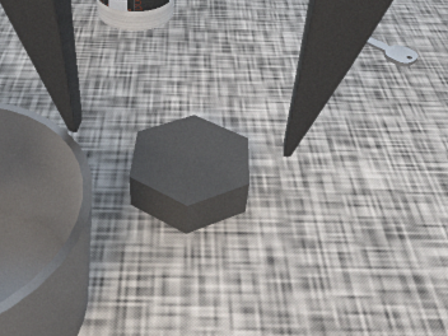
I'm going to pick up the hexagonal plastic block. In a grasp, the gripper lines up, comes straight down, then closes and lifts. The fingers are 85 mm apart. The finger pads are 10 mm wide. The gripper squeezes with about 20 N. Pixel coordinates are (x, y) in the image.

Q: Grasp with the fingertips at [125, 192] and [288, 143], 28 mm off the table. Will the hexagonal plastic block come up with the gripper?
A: No.
